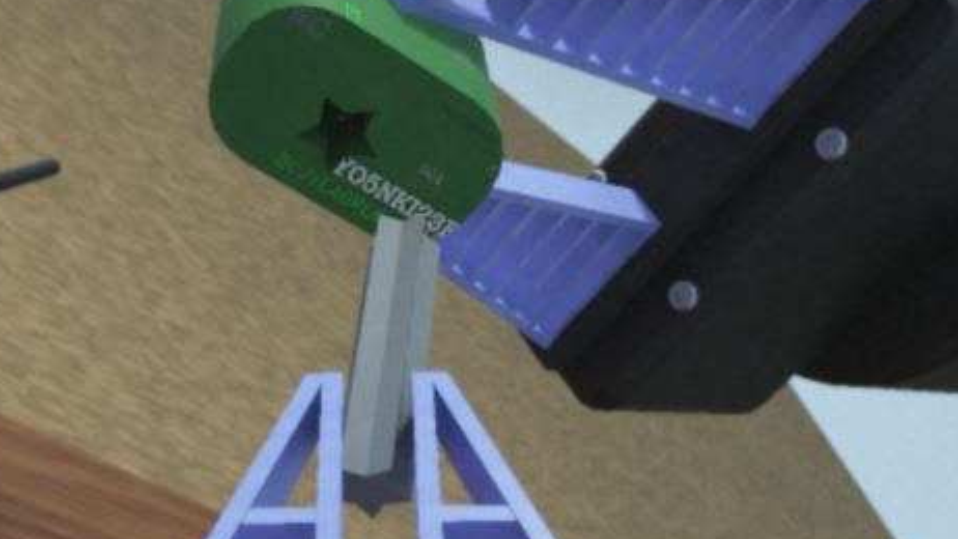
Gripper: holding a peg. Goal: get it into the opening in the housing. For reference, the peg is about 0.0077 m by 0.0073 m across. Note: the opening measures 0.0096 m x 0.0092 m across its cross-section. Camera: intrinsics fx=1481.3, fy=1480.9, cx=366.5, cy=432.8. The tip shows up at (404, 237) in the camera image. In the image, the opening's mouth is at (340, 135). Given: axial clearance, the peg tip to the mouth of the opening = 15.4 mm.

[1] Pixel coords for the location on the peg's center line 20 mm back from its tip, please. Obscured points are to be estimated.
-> (385, 370)
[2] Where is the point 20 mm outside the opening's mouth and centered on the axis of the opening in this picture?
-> (342, 227)
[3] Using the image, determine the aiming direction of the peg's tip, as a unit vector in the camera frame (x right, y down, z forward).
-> [0.11, -0.74, 0.66]
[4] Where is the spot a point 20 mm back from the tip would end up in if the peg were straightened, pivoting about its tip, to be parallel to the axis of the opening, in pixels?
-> (413, 346)
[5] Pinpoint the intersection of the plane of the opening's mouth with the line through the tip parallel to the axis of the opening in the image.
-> (398, 167)
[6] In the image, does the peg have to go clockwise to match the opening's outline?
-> Yes.
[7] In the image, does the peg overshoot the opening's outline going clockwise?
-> No.
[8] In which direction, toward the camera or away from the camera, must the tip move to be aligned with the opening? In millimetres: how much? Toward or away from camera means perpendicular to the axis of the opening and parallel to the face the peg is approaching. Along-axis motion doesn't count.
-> Toward, 4.6 mm
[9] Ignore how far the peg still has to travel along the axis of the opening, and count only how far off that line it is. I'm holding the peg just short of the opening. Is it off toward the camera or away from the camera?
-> It's off away from the camera.
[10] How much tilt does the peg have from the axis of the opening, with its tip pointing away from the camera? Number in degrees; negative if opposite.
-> -9
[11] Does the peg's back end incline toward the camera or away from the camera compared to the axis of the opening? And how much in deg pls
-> Away, 9°
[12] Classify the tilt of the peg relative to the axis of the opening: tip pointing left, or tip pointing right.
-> Right
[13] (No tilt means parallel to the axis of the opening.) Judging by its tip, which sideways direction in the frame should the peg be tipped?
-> Left
